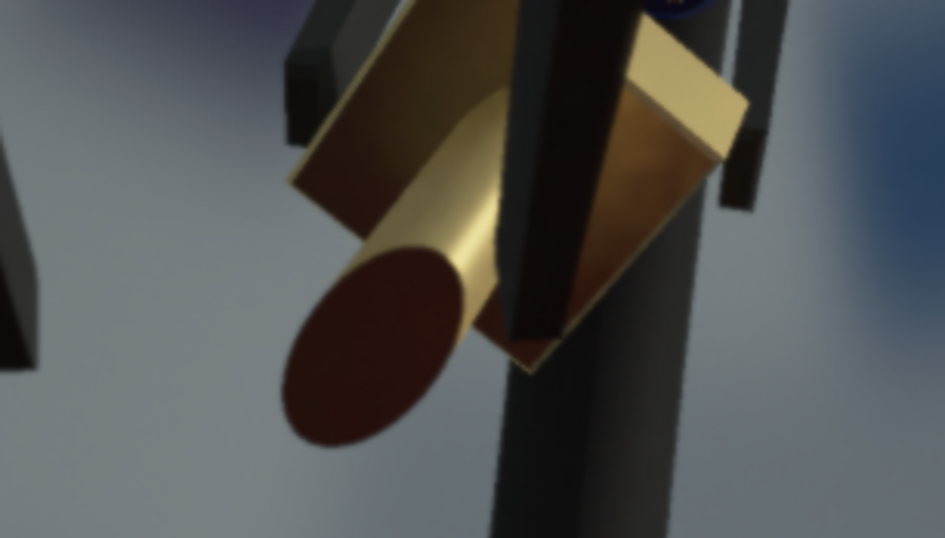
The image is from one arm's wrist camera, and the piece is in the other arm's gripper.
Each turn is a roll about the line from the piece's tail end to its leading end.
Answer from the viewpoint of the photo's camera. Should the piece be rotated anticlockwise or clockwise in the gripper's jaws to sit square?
anticlockwise
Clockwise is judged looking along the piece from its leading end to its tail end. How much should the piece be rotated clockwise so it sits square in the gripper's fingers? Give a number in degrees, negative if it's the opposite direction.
-31
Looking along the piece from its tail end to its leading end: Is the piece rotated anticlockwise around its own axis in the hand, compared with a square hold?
yes
